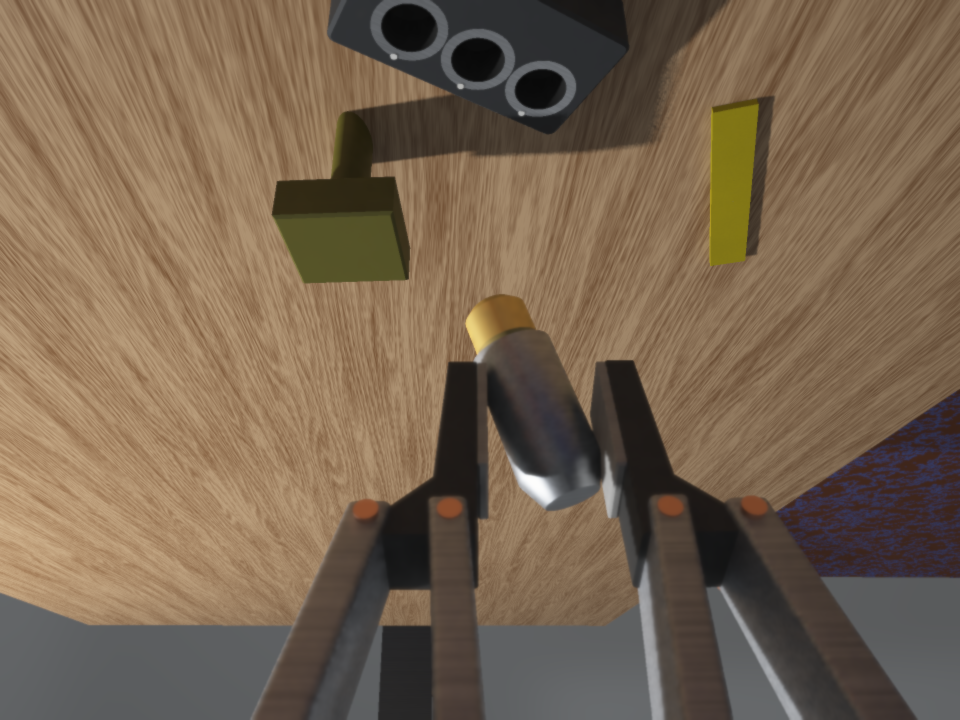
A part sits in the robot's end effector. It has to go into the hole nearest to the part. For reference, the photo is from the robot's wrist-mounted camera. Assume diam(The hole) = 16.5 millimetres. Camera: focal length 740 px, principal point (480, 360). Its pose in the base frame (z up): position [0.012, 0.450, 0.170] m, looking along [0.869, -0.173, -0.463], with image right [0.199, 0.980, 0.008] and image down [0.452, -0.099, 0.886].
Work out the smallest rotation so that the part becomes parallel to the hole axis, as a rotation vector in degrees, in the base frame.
[19, -4, 0]
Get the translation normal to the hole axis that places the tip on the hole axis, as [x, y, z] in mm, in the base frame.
[-3.0, -2.4, 0.0]
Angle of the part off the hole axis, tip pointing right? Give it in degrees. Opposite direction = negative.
-18.9
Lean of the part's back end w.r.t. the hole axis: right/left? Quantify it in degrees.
right, 18.9°
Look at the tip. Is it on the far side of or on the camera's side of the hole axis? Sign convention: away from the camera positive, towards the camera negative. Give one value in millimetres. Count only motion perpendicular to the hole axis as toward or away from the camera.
3
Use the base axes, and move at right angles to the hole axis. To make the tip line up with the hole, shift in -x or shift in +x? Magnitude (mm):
-x, 3 mm
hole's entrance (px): (477, 60)
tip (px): (492, 307)
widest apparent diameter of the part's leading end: 43 px
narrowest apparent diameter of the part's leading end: 21 px
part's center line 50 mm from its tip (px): (568, 487)
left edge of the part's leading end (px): (471, 313)
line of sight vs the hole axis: 40.4°
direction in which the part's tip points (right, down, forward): [-0.33, -0.83, 0.44]
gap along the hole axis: 86 mm
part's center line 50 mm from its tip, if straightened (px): (495, 500)
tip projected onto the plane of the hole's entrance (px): (487, 67)
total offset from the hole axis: 4 mm
